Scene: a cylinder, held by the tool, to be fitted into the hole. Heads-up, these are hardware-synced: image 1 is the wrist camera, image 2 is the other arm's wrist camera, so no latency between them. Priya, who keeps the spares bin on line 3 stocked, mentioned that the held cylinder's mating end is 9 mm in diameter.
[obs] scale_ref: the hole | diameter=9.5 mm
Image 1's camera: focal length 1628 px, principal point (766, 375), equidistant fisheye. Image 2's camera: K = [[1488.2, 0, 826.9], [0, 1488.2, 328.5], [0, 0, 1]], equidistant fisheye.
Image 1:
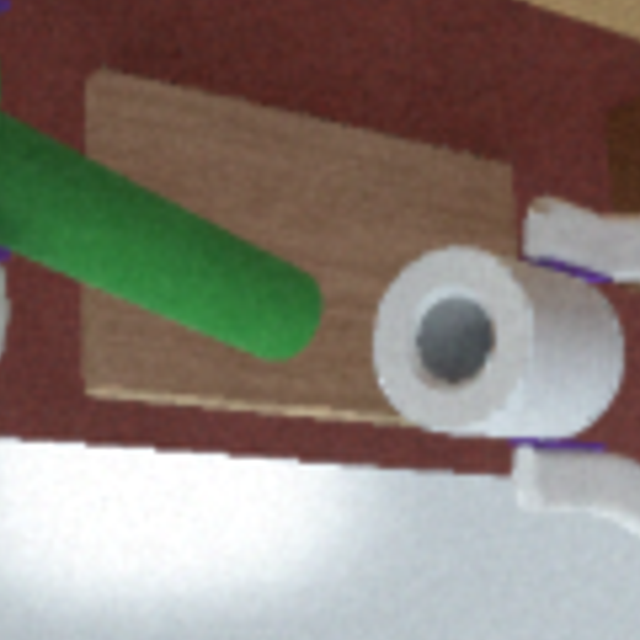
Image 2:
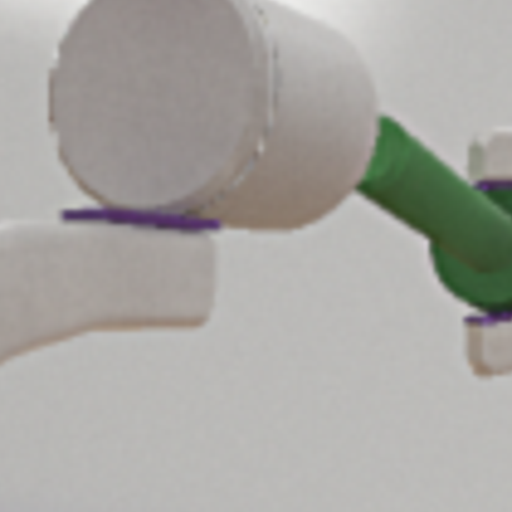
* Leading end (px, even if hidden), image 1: (288, 316)
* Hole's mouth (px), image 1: (449, 338)
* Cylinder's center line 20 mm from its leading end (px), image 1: (156, 254)
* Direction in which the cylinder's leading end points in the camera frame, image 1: [0.31, 0.23, 0.92]
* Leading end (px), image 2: (367, 150)
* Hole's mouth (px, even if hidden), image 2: (279, 123)
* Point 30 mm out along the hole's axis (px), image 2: (391, 154)
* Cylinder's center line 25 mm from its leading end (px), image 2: (437, 203)
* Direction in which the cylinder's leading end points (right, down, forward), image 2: [-0.06, -0.15, -0.99]
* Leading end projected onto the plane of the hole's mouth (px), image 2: (261, 120)
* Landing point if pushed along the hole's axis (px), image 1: (434, 341)
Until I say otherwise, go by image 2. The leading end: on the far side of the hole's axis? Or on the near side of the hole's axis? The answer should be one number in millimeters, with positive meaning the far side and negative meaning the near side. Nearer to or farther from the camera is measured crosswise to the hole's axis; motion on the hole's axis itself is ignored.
+1.8
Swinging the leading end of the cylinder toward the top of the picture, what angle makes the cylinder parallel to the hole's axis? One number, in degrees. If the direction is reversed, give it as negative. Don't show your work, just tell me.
-9
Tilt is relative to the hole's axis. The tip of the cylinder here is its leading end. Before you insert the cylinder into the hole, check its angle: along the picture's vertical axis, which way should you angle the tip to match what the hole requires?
Down
